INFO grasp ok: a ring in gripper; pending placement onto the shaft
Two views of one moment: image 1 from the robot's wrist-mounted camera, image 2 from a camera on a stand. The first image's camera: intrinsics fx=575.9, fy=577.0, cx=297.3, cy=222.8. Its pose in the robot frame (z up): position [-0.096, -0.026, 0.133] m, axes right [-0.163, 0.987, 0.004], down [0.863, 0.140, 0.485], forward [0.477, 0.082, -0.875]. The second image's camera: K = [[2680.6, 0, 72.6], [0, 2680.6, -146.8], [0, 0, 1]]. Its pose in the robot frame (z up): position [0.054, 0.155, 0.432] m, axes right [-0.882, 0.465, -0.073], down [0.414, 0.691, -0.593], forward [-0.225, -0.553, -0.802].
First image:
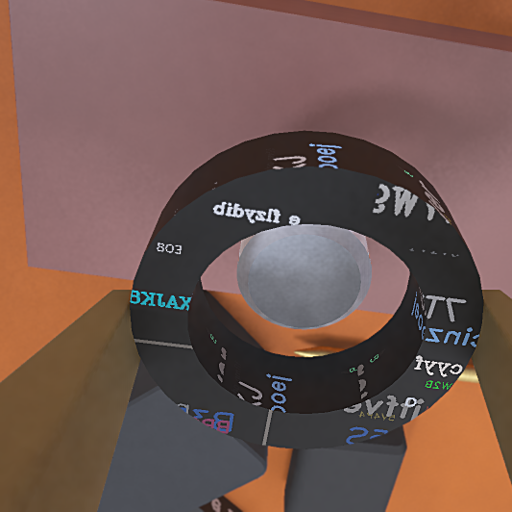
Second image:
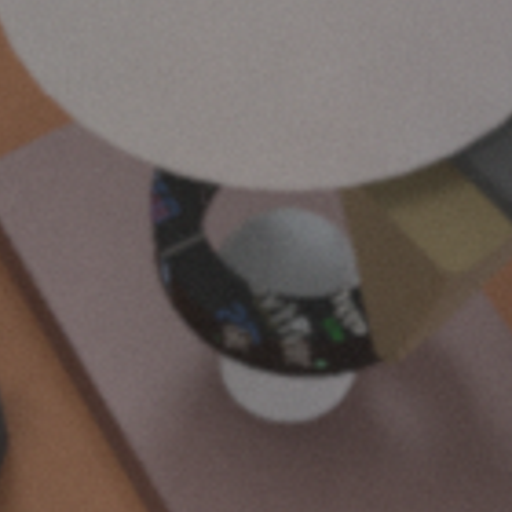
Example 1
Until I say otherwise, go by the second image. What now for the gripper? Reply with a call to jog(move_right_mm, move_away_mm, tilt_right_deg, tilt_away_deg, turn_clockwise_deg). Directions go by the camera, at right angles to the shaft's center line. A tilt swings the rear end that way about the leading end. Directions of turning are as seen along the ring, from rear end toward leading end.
jog(-3.0, -2.5, 0, 0, 0)
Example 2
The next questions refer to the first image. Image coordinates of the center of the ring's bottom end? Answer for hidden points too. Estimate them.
(305, 276)
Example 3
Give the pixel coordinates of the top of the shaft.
(304, 283)
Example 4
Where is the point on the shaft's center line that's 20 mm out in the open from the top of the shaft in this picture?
(306, 370)
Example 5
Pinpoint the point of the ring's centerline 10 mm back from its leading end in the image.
(306, 317)
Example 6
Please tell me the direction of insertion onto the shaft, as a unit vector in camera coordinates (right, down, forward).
[0.00, -0.48, 0.87]
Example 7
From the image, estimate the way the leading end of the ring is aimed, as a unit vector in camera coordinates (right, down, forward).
[-0.01, -0.48, 0.88]
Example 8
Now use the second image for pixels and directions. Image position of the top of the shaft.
(285, 265)
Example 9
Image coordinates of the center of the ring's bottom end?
(304, 239)
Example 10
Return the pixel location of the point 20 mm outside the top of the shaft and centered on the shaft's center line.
(284, 203)
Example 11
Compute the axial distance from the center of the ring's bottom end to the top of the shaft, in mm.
3.9
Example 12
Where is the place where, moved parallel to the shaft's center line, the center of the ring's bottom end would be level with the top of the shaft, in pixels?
(305, 251)
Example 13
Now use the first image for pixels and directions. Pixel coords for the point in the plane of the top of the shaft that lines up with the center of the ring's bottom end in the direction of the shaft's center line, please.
(304, 262)
